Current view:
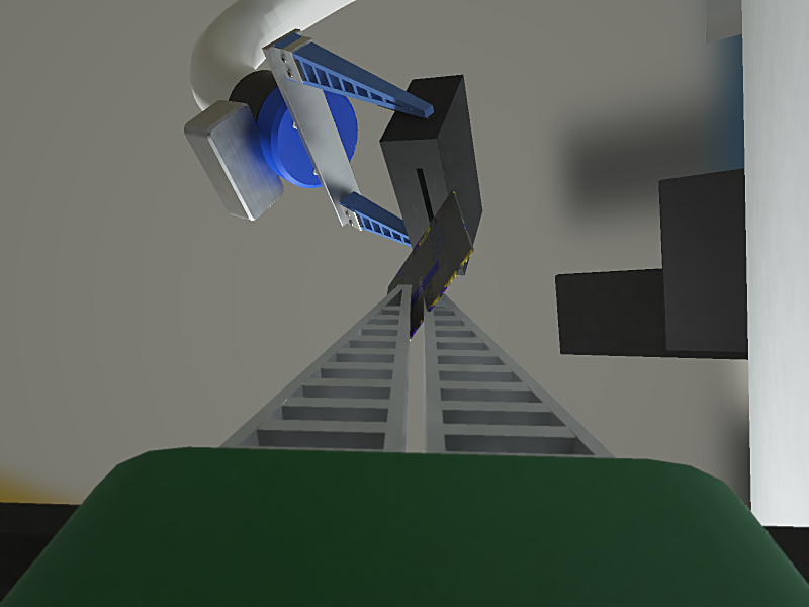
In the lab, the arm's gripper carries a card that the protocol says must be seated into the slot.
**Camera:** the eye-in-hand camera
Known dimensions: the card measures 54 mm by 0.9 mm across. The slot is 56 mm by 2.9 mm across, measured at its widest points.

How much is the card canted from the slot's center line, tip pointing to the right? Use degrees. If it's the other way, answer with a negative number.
-6
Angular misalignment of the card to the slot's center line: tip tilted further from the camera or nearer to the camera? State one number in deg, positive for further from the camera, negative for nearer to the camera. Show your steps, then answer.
If it were straight, the card would be seen about 47° from end-on
It's seen about 16° from end-on
Its back end leans 47 - 16 = 31° nearer to the camera, so its tip points further from the camera
Final answer: +31
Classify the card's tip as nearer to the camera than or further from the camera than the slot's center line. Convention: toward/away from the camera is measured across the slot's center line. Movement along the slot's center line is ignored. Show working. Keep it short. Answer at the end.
Tip at (419, 240), slot at (430, 216)
Gap along the axis ≈ 21.3 mm
Pushed straight in, it lands at (431, 209)
Its miss has a component of 6.7 px nearer to the camera
Scale that way ≈ 1.52 px/mm
Offset = 6.7 / 1.52 = 4.4 mm
Final answer: nearer
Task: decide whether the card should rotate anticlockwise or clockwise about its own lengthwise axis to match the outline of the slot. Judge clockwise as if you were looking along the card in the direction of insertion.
anticlockwise
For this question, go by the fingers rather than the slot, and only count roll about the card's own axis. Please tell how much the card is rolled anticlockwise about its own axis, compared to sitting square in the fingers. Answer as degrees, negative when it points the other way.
-32
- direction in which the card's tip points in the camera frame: [0.04, -0.40, 0.91]
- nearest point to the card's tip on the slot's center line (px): (419, 247)
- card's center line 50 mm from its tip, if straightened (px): (387, 328)
